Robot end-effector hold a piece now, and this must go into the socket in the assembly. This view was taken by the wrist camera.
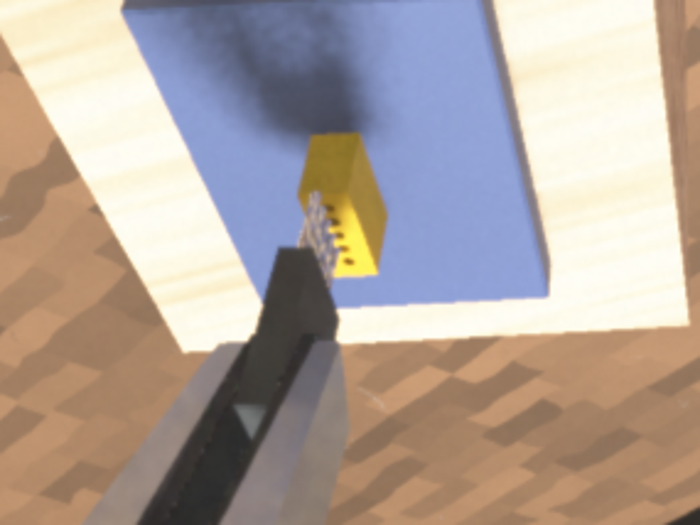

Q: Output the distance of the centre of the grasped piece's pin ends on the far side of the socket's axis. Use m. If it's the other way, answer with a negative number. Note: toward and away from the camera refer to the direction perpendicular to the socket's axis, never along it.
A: -0.0065

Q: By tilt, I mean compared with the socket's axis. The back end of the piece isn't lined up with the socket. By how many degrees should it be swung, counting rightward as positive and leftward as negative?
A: +2°

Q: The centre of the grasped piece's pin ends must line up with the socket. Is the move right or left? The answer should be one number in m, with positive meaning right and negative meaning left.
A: 0.0016

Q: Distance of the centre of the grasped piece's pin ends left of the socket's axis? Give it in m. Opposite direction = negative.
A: 0.0016

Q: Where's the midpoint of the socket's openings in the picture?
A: x=338, y=236

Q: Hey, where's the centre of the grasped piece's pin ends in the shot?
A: x=326, y=222

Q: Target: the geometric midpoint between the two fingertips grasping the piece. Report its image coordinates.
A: x=290, y=375

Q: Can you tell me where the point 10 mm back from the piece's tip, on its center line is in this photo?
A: x=305, y=305

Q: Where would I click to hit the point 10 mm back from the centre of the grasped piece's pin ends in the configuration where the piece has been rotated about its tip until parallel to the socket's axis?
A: x=308, y=304

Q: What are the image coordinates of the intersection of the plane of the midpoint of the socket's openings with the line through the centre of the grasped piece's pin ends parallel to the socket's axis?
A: x=331, y=200
